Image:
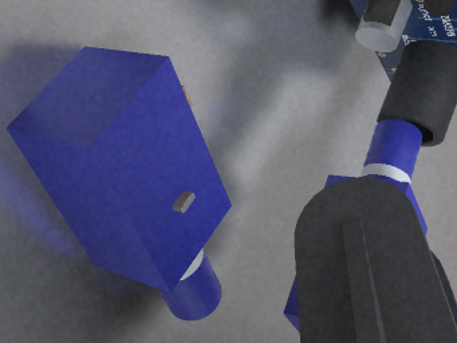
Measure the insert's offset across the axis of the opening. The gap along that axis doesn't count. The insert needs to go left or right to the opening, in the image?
Right
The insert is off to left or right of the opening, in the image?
Left
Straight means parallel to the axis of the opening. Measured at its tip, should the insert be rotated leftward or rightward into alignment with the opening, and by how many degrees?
Rightward, 4°
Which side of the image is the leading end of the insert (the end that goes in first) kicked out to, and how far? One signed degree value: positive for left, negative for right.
4°
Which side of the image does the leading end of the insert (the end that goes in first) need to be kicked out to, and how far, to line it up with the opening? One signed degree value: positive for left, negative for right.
-4°
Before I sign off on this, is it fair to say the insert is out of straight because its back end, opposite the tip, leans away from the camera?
No
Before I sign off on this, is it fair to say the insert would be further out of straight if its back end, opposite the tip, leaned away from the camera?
No
